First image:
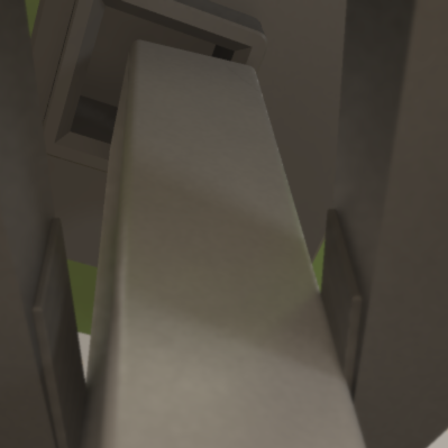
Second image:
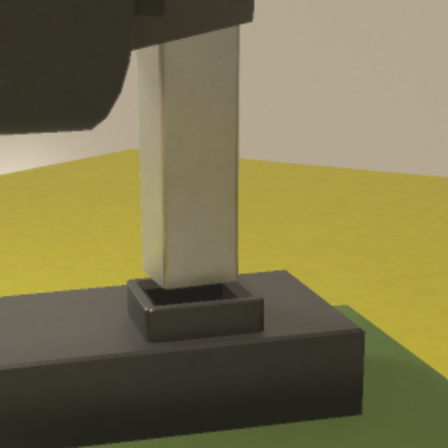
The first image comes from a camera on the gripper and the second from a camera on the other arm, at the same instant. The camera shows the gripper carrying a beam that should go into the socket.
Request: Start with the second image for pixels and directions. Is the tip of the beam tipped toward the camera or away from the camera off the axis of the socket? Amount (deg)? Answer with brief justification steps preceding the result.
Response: If it were straight, the beam would be seen about 75° from end-on
It's seen about 74° from end-on
Its back end leans 75 - 74 = 1° toward the camera, so its tip points away from the camera
So: away, 1°
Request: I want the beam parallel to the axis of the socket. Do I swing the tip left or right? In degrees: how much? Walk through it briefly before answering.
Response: Tip at (189, 275)
50 mm back along its center line: (187, 73)
If it were straight, that would be at (184, 73)
The difference has a component of 3.3 px right
At about 4.15 px/mm, that's 3.3 / 4.15 = 0.8 mm
Its back end leans asin(0.8 / 50) = 1° that way, so its tip points left
So: right, 1°
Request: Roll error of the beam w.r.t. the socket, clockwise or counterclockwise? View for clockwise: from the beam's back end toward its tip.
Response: counterclockwise
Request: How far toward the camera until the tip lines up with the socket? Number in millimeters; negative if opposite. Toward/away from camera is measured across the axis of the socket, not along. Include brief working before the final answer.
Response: The second image: tip at (189, 275), socket at (192, 288)
The first image: tip at (181, 114), socket at (150, 96)
Let g be the gap along the axis, d the offset away from the second image's camera, and s the offset to the right in the second image
s ≈ -0.7 mm
In the second image it looks 3.4 mm out along the axis: 0.96 g + 0.27 d = 3.4
In the first image it looks 4.7 mm across the axis (right is positive): 0.84 d - 0.55 s = 4.7
Solving: g = 2.1 mm, d = 5.1 mm
So: 5.1
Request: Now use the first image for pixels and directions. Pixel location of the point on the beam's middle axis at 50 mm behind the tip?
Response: (192, 281)
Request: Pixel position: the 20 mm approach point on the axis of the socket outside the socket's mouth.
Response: (153, 146)
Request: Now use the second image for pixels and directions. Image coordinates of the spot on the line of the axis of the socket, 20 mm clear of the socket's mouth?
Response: (190, 210)
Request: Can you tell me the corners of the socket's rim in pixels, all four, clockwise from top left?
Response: (144, 281), (222, 274), (243, 295), (160, 303)
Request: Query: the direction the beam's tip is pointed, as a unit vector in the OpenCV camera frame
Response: [0.04, 0.92, 0.39]
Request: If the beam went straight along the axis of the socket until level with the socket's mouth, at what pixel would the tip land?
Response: (189, 283)
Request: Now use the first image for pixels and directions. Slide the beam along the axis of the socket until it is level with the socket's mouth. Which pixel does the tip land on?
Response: (180, 109)
